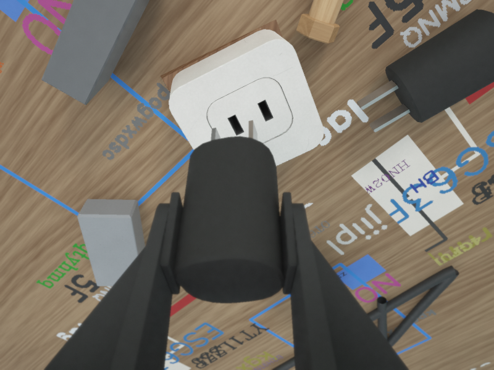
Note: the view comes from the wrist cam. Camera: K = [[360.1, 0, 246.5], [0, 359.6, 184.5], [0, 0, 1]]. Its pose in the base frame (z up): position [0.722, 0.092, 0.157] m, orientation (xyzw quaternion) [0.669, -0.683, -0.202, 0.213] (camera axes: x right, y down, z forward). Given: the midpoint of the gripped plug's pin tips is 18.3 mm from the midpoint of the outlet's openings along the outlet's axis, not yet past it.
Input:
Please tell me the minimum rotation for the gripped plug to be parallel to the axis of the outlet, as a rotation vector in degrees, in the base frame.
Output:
[8, 19, 2]

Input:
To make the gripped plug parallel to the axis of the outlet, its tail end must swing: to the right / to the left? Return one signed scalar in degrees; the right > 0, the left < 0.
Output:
12.6

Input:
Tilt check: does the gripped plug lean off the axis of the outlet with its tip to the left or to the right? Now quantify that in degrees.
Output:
12.6° right

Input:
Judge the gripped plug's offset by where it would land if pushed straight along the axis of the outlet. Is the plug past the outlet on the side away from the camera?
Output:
No

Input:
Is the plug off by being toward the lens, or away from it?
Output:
Toward the lens, 5.1 mm.

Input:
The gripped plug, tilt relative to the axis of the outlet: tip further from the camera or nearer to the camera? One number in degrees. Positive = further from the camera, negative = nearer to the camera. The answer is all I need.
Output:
-16.8

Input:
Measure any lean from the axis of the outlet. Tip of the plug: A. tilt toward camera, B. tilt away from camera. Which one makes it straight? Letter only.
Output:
B

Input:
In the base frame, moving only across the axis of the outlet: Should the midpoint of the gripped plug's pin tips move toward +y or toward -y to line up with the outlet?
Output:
-y
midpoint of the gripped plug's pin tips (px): (234, 130)

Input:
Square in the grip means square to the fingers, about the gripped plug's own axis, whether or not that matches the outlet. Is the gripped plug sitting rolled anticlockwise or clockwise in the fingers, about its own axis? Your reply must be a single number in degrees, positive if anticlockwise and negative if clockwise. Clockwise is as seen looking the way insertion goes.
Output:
14.8

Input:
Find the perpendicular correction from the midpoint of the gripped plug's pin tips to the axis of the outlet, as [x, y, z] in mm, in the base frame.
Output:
[-3.0, -7.9, -0.8]

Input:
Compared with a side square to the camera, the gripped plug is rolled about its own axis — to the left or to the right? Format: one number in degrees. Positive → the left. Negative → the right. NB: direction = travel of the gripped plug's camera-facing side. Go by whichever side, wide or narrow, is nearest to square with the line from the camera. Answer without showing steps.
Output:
17.6
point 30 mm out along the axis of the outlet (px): (264, 151)

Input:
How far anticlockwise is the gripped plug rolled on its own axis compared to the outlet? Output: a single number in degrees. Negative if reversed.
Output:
-8.5

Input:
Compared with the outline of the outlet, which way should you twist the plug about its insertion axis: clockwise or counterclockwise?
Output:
Twist it counterclockwise.
